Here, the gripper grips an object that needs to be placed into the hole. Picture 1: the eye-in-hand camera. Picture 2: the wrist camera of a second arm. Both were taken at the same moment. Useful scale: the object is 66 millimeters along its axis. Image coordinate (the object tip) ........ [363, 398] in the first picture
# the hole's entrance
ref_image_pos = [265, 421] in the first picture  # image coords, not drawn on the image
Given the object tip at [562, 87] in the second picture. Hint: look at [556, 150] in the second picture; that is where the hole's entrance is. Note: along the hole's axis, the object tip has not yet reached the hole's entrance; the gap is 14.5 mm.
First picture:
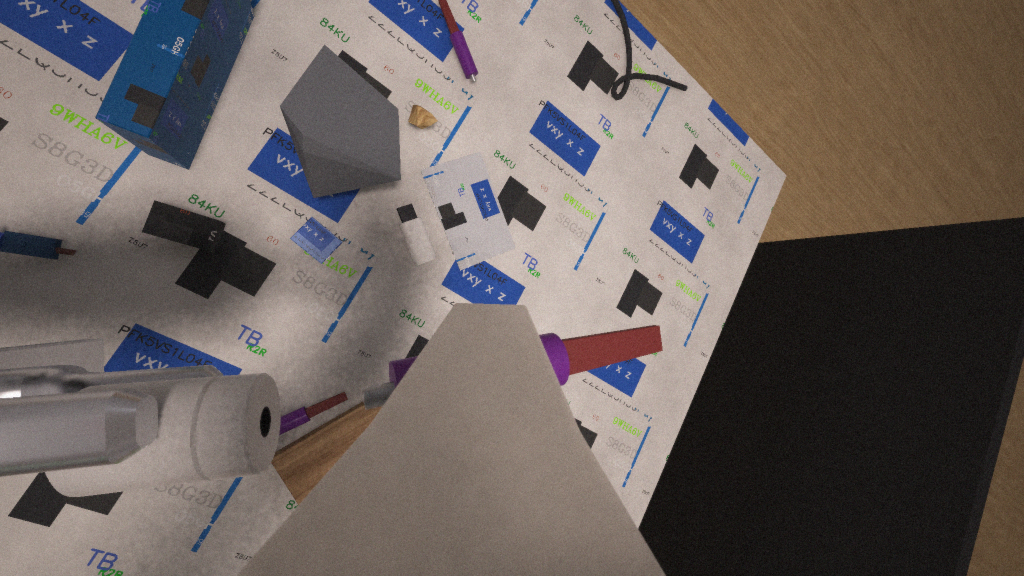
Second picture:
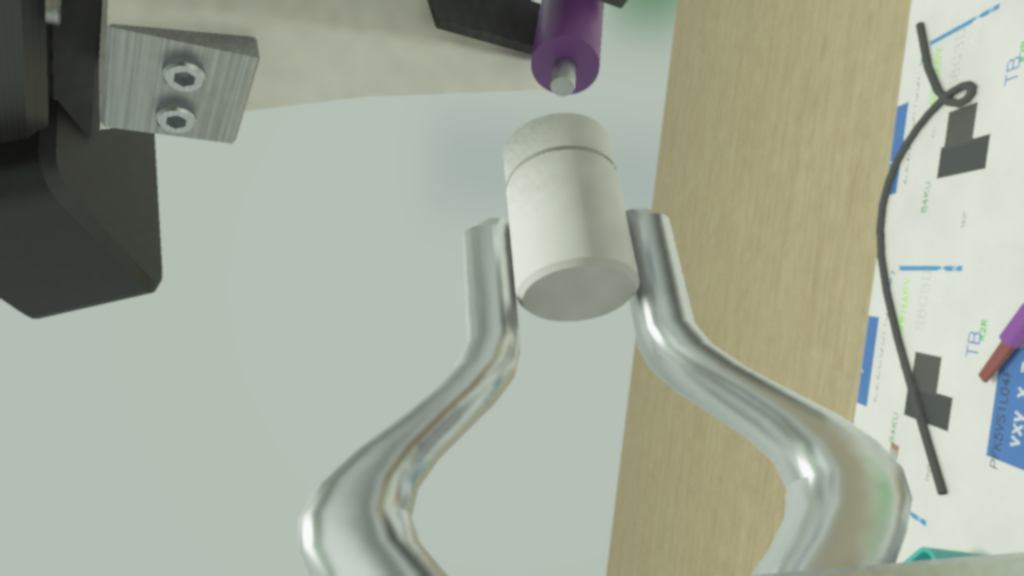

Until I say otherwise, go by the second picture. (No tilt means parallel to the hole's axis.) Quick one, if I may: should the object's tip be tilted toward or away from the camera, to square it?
Away

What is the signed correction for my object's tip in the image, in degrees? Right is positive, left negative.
10°

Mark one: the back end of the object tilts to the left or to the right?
right

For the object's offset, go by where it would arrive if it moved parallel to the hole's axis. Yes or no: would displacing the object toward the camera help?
Yes

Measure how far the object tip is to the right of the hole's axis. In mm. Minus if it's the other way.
2.3

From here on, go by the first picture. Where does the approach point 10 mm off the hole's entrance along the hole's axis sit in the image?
[332, 415]

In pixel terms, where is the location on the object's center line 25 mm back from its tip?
[497, 371]

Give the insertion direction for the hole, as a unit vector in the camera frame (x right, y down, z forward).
[-0.98, 0.04, -0.22]

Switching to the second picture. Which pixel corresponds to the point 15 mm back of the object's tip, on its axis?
[569, 30]

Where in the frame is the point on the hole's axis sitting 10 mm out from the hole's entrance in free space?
[549, 100]

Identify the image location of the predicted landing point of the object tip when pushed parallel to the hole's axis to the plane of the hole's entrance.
[574, 157]

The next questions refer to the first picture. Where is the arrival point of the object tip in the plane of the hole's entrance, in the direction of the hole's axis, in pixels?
[271, 407]
